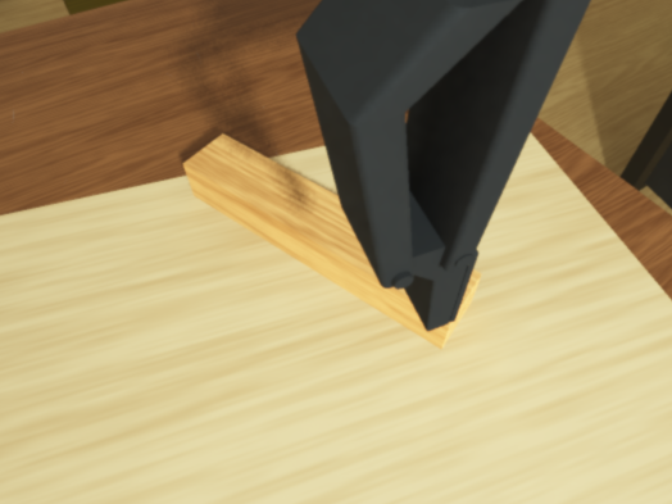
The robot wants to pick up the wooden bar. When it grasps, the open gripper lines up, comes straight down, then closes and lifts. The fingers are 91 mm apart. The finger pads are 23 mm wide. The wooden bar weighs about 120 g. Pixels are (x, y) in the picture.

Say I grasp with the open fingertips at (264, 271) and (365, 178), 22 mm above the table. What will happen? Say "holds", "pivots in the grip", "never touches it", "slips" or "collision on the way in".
holds
